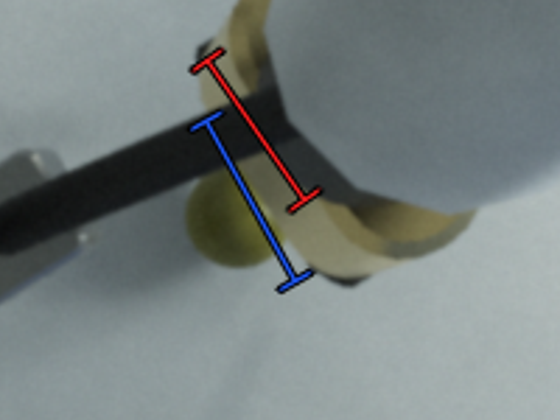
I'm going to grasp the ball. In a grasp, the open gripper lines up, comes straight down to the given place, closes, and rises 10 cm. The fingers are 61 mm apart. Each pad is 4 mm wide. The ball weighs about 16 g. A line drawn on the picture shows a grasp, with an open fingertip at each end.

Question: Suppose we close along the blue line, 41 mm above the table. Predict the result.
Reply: The fingers miss it, and close on air.
